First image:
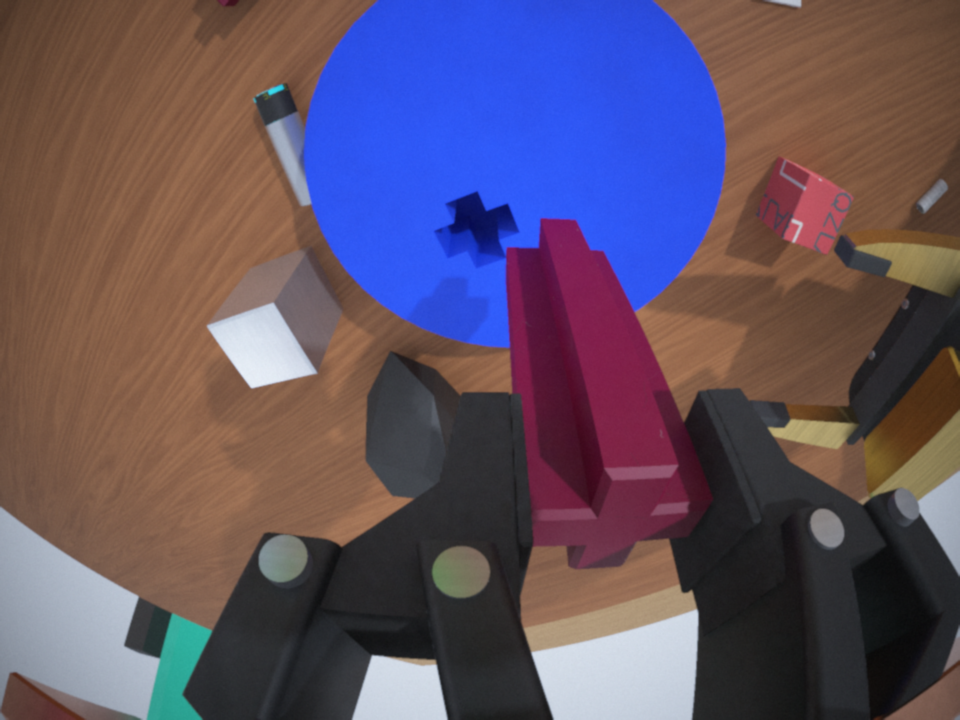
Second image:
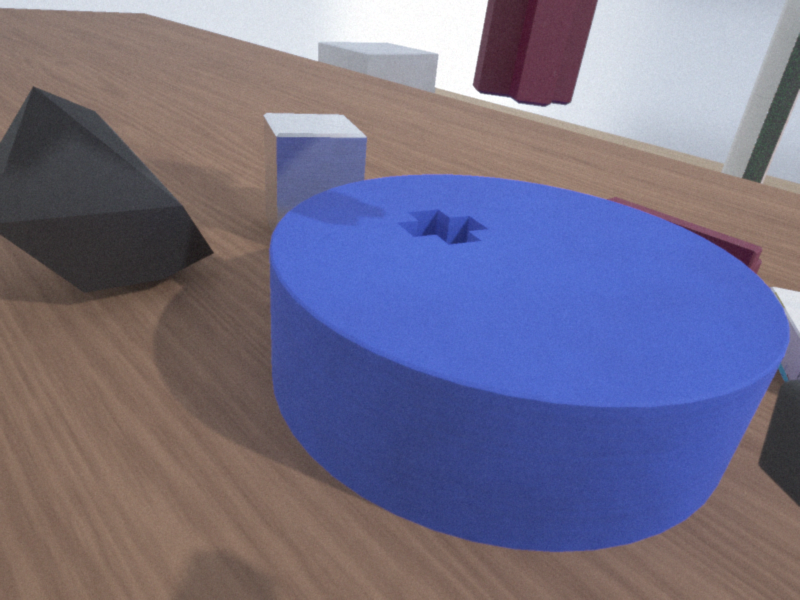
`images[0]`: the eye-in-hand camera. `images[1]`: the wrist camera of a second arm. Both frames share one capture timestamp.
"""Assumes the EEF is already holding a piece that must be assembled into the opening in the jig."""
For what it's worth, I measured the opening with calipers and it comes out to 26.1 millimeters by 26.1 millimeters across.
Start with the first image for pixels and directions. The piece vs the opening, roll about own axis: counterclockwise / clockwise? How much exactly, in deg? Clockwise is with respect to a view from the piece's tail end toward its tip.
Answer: clockwise, 22 degrees
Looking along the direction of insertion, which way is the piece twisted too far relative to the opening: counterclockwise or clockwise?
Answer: clockwise
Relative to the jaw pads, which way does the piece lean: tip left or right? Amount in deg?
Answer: right, 1 degree
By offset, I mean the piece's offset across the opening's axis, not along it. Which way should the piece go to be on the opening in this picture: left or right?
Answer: left
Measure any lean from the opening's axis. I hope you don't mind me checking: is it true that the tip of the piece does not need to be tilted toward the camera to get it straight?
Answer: No
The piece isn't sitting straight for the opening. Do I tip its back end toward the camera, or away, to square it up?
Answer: Away
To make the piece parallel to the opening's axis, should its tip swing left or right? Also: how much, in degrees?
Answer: left, 1 degree
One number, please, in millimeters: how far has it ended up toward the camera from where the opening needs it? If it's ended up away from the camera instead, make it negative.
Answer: +8.0 mm
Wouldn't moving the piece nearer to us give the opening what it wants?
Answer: No
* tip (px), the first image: (553, 262)
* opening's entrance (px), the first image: (476, 231)
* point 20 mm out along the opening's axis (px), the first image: (476, 259)
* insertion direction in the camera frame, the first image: [0.00, -0.65, 0.76]
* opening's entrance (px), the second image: (443, 225)
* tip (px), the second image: (519, 97)
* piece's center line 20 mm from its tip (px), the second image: (540, 5)
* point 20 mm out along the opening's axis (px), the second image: (452, 160)
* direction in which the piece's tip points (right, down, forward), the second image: [-0.13, 0.87, 0.48]
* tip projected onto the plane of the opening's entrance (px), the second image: (490, 253)
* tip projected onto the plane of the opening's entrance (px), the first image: (535, 201)
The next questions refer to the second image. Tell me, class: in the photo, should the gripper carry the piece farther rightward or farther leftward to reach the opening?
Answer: It should carry it farther leftward.
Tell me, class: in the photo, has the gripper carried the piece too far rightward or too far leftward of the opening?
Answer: It has carried it too far rightward.
